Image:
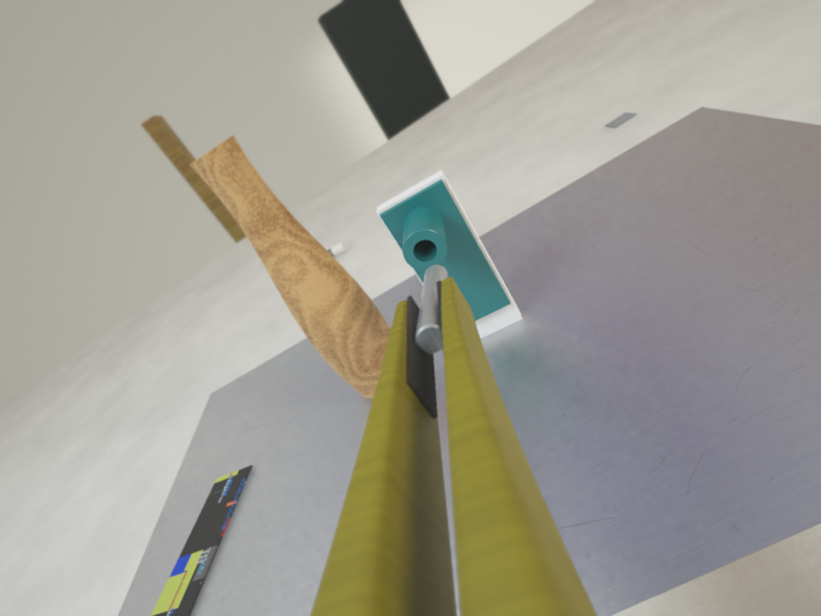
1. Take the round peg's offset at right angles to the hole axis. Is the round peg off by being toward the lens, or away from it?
Toward the lens, 2.3 mm.

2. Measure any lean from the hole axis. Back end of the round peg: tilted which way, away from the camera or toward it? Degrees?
Toward the camera, 9°

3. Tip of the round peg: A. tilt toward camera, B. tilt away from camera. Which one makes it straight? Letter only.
A

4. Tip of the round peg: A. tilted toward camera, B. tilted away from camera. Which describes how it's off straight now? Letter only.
B

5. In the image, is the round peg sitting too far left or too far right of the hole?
Right

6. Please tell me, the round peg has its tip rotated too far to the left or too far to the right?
Too far to the right.
